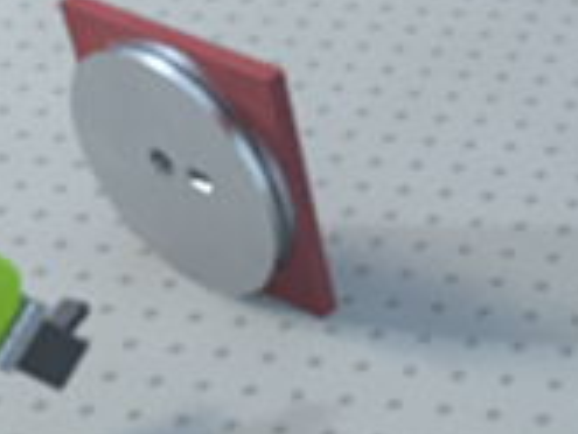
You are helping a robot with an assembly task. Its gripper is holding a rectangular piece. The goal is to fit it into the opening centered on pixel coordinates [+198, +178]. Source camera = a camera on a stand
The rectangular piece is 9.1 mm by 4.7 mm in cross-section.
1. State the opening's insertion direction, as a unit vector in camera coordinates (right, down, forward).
[0.55, -0.56, 0.62]

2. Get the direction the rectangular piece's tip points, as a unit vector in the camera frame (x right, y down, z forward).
[0.32, -0.67, 0.67]

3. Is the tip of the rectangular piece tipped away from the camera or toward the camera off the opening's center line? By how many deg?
Unclear from this view: probably between 5 degrees away and 38 degrees away. A closer look or another angle would help.

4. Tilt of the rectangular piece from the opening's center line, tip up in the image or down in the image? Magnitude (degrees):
Can't tell exactly from this view: probably between 23 degrees up and 5 degrees down. A closer look or another angle would help.

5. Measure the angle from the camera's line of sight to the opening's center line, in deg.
61 degrees

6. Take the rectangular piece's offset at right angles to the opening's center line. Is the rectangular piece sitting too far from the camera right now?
Yes

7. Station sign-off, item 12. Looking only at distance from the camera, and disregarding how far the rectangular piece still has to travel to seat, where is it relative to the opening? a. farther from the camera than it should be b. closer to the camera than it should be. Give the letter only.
a

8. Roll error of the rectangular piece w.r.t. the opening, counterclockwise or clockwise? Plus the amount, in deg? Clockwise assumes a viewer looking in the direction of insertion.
Hard to tell from this view: probably between 34 degrees clockwise and 21 degrees counterclockwise. A closer look or another angle would help.

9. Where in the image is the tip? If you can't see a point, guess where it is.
(78, 303)

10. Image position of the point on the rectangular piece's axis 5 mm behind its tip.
(68, 314)

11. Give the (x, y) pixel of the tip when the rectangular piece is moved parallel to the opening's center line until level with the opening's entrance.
(203, 216)
